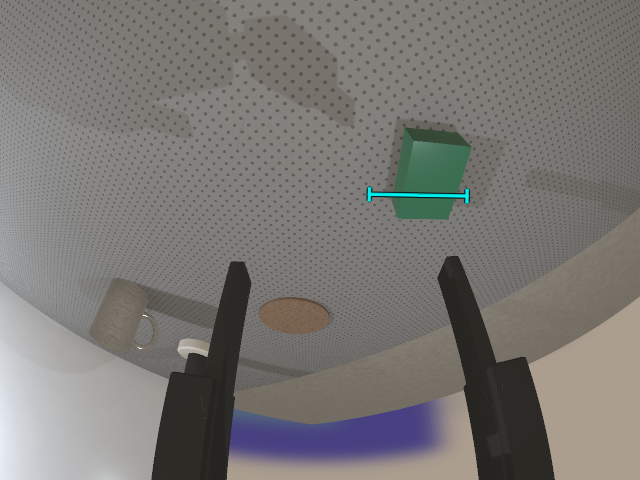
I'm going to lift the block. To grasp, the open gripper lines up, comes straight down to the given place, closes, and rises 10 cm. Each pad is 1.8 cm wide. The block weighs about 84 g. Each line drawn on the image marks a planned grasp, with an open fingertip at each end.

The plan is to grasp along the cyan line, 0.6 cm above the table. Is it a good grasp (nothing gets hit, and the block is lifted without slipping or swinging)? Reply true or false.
true
